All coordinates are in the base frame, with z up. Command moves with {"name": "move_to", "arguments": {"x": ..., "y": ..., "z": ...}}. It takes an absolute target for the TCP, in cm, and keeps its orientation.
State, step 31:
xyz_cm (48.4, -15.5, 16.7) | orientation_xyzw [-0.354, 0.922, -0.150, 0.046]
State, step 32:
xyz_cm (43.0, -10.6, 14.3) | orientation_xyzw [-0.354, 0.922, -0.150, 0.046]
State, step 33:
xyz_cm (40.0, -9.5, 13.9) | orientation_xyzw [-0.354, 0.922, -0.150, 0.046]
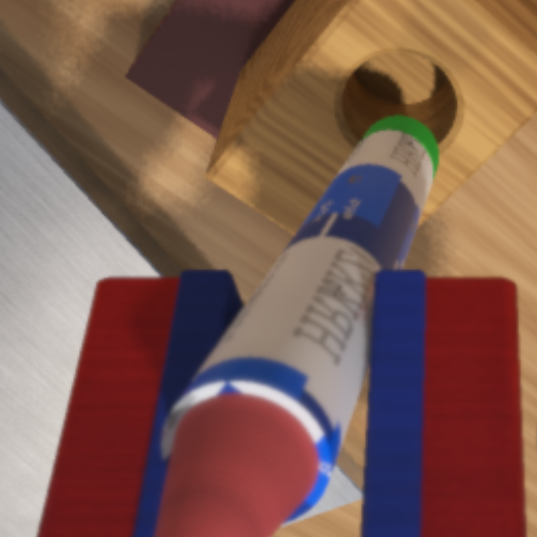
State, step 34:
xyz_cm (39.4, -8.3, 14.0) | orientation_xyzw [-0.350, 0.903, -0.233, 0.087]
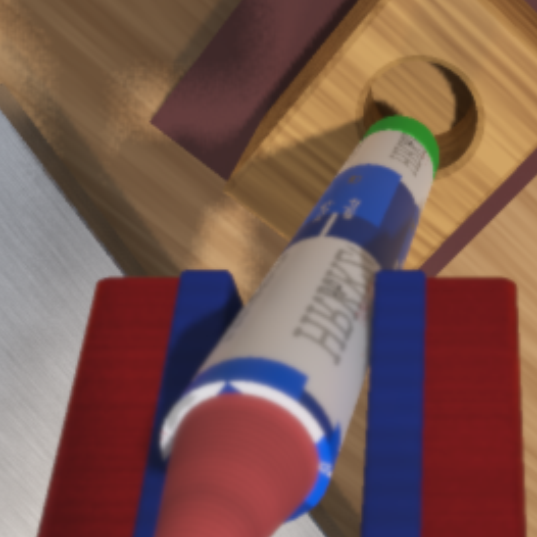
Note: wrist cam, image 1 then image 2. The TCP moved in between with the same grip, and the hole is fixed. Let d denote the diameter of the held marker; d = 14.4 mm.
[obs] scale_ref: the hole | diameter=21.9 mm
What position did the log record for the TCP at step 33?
(40.0, -9.5, 13.9)

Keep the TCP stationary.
{"name": "move_to", "arguments": {"x": 39.4, "y": -8.3, "z": 14.0}}
